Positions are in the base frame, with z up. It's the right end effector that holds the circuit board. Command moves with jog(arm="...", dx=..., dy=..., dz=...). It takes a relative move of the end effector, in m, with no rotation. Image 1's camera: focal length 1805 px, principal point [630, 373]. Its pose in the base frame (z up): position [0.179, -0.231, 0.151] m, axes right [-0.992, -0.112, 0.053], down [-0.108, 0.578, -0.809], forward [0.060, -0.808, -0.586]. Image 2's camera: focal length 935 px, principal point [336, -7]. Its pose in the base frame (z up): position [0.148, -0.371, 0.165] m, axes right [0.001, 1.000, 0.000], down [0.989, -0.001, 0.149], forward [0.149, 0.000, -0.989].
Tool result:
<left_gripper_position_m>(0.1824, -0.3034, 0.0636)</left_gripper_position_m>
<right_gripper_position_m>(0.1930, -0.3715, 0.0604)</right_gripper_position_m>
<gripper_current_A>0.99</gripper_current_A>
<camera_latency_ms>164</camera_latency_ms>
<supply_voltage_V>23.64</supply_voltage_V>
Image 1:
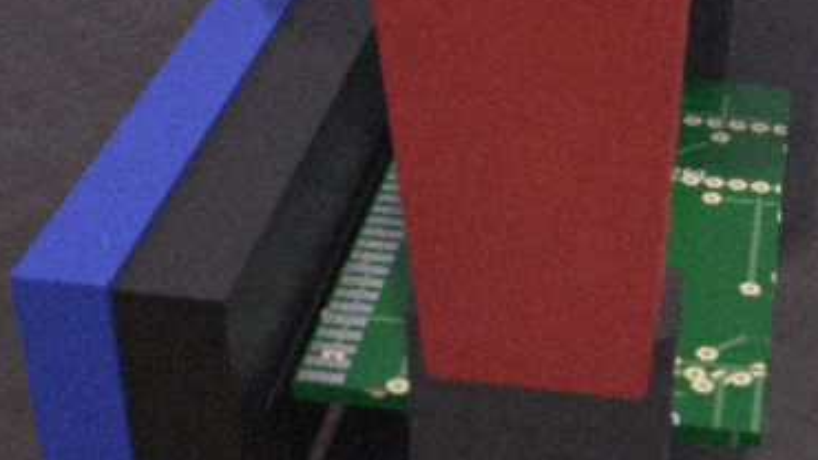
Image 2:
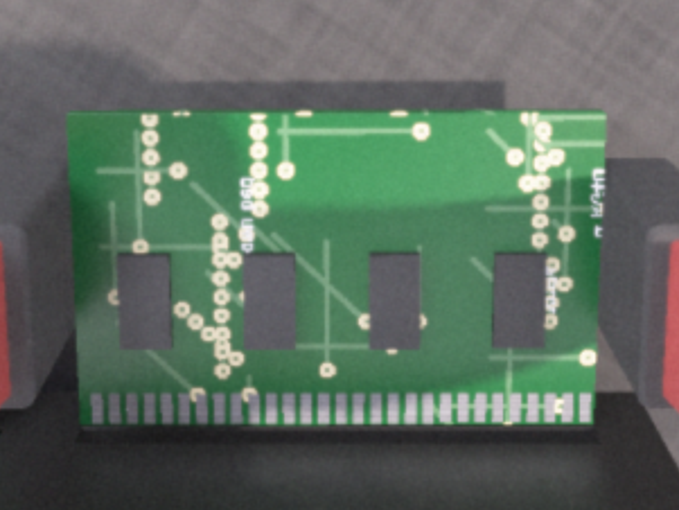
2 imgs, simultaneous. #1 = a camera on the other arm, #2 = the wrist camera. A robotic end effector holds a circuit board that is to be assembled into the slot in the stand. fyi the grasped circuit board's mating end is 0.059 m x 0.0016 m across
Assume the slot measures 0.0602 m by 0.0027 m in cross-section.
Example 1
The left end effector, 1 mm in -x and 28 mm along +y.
jog(arm="left", dx=-0.0010, dy=0.0280, dz=0.0000)
